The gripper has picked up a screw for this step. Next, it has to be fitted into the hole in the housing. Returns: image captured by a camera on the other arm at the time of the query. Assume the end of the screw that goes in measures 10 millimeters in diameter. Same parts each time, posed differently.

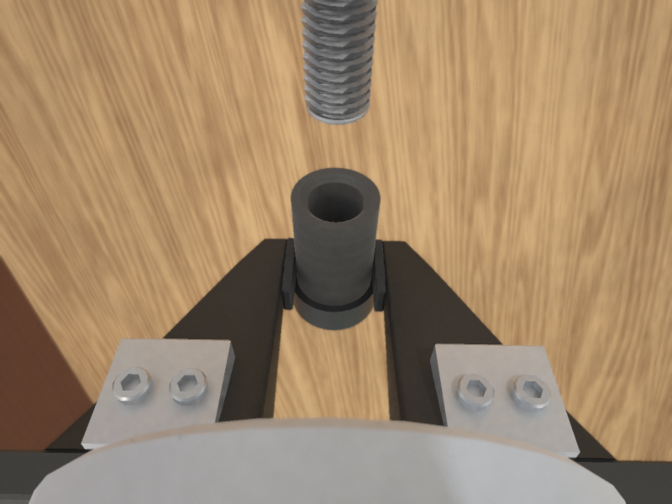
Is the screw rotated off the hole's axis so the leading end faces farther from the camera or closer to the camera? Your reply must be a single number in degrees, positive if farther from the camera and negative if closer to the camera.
0
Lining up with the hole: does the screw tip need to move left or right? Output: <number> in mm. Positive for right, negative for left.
0.0
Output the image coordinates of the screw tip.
x=337, y=107
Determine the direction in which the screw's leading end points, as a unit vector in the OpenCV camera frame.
[-0.01, 0.65, 0.76]

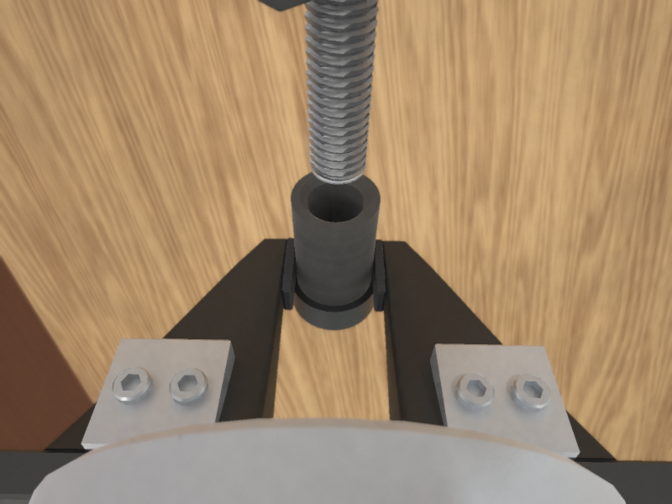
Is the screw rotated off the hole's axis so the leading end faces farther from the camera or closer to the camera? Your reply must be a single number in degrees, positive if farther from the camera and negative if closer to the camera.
0
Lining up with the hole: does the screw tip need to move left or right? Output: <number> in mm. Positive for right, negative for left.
-0.3
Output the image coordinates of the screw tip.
x=337, y=167
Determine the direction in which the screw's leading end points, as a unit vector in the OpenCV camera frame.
[-0.01, 0.65, 0.76]

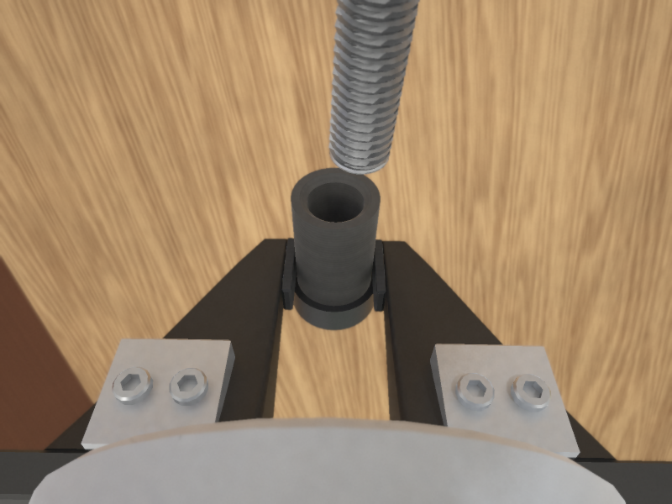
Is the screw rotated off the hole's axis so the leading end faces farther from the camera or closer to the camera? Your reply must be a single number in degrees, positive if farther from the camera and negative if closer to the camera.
5
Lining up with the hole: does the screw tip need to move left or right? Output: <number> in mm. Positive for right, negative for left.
-3.7
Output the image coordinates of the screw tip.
x=359, y=154
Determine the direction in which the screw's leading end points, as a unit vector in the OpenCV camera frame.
[-0.05, 0.58, 0.81]

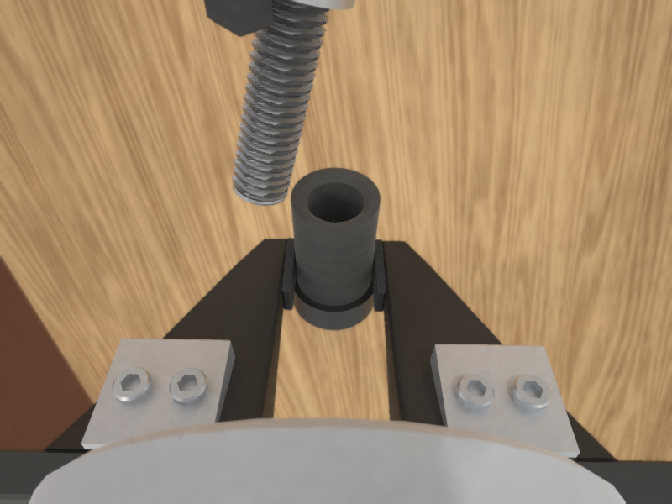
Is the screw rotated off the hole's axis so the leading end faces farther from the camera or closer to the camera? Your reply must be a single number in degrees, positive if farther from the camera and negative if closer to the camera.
-9
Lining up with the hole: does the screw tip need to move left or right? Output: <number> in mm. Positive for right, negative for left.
13.4
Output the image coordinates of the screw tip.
x=259, y=190
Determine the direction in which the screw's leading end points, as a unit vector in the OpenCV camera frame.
[-0.26, 0.75, 0.62]

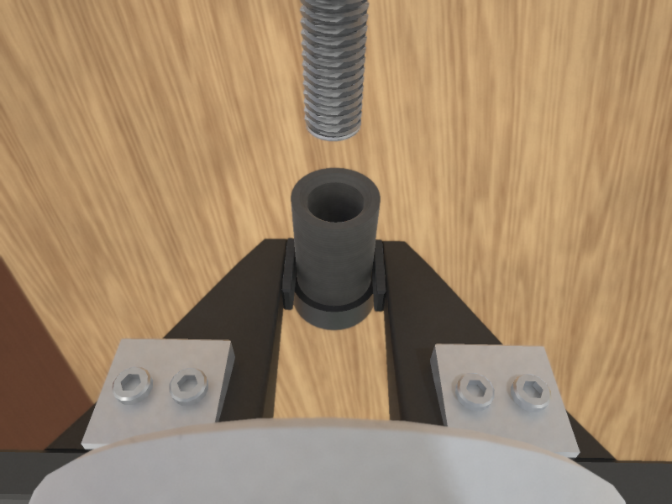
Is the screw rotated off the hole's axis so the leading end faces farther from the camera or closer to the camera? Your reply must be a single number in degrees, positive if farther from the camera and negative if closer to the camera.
0
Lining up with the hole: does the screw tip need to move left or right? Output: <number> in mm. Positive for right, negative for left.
0.6
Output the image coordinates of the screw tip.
x=333, y=125
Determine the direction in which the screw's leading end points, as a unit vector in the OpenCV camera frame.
[-0.01, 0.65, 0.76]

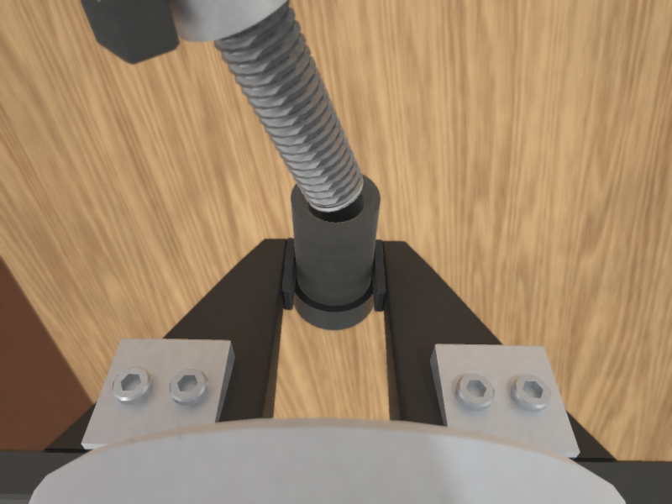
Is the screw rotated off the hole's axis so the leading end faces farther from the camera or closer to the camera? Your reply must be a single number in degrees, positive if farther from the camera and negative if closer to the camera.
6
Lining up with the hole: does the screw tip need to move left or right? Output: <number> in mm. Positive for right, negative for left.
0.1
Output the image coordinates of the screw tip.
x=335, y=189
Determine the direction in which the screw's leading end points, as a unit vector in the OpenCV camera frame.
[0.32, 0.54, 0.78]

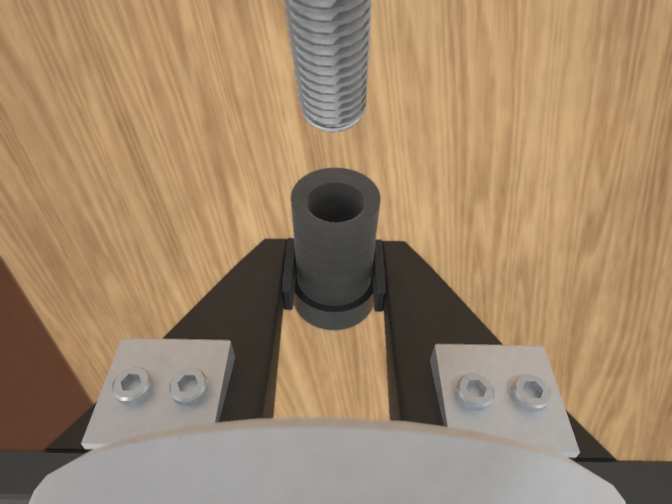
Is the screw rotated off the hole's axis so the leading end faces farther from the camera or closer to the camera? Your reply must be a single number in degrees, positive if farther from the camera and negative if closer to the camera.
19
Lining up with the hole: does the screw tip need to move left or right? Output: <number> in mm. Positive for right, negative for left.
0.6
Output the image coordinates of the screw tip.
x=333, y=106
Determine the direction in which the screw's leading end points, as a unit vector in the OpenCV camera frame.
[0.03, 0.36, 0.93]

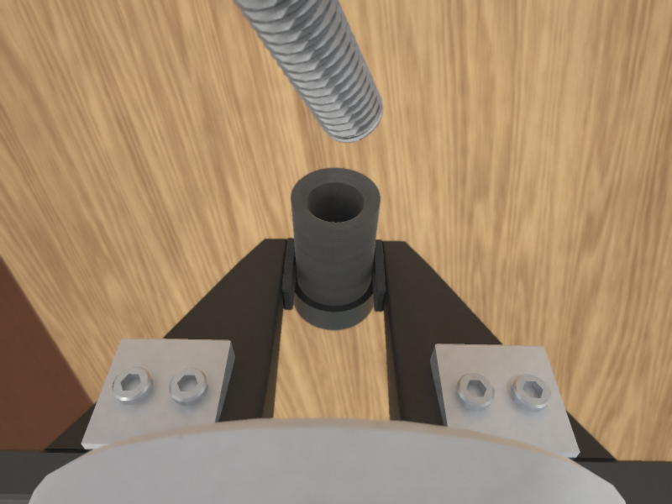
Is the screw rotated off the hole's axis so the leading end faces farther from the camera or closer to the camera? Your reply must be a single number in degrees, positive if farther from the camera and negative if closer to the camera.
22
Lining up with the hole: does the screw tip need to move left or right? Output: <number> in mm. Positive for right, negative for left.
-2.4
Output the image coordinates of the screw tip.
x=353, y=115
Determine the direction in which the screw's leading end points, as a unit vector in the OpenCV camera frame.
[0.35, 0.30, 0.89]
